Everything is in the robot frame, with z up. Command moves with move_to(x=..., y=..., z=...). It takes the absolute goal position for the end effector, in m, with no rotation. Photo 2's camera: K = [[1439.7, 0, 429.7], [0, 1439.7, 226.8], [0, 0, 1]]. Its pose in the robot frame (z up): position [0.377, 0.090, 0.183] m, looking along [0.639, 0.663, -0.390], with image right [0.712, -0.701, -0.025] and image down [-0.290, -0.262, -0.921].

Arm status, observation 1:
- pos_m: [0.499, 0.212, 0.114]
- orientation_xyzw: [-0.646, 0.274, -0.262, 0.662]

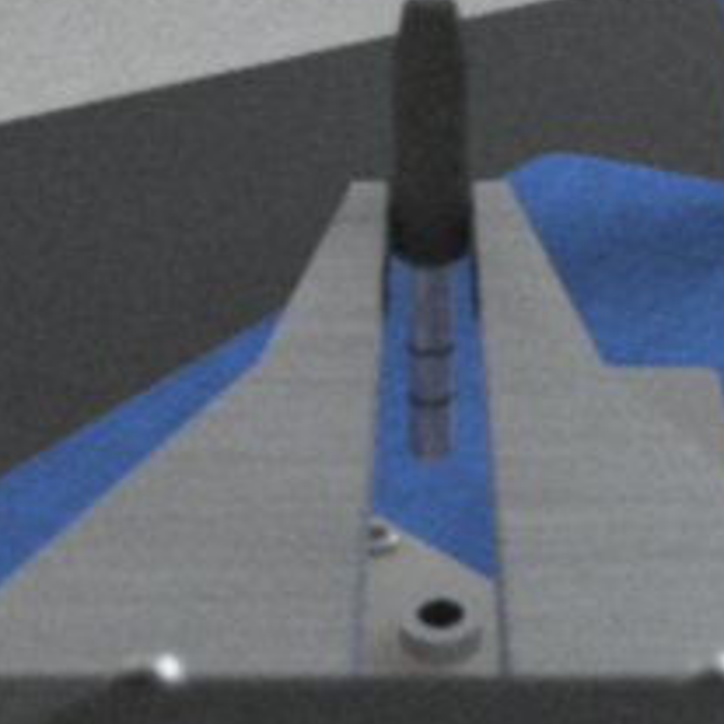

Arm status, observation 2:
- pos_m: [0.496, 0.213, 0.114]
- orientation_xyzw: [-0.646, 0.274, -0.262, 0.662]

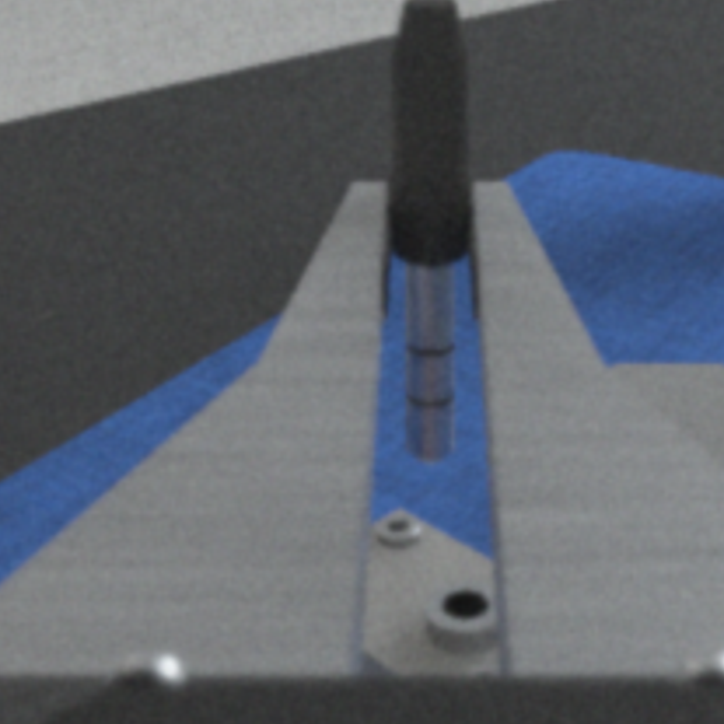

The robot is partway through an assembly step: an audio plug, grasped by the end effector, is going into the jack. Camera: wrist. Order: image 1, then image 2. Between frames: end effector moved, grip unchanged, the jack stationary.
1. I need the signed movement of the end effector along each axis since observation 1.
[-0.003, 0.001, 0.000]
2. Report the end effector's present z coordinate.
0.114 m
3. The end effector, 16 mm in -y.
move_to(x=0.496, y=0.197, z=0.114)
